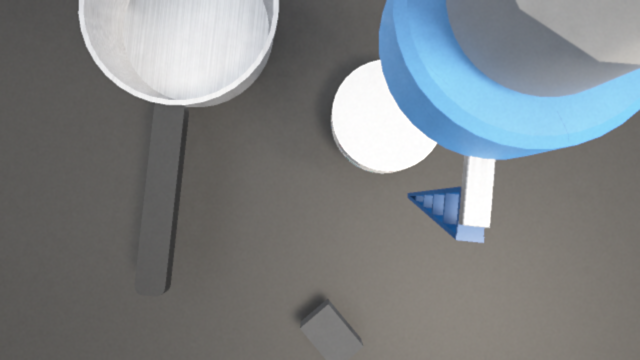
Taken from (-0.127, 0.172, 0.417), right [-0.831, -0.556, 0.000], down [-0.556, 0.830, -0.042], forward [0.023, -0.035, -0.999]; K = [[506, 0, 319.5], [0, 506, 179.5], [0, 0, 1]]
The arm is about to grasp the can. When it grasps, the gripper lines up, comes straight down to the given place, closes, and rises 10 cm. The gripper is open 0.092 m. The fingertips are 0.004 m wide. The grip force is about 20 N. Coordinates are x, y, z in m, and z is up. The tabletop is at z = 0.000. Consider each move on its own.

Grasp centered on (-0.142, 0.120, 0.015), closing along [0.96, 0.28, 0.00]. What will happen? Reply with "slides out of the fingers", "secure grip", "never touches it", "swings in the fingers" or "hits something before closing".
slides out of the fingers

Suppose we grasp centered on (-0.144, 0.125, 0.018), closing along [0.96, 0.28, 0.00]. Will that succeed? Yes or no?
No

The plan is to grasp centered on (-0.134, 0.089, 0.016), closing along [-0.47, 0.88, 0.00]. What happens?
It's held firmly, and lifts cleanly.

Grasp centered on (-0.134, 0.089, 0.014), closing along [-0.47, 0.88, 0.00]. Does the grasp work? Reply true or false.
true

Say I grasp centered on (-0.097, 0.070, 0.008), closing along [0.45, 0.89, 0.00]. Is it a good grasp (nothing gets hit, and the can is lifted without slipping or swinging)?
No

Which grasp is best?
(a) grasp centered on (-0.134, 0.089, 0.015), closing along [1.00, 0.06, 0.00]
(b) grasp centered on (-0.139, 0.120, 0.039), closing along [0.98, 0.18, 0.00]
(a)
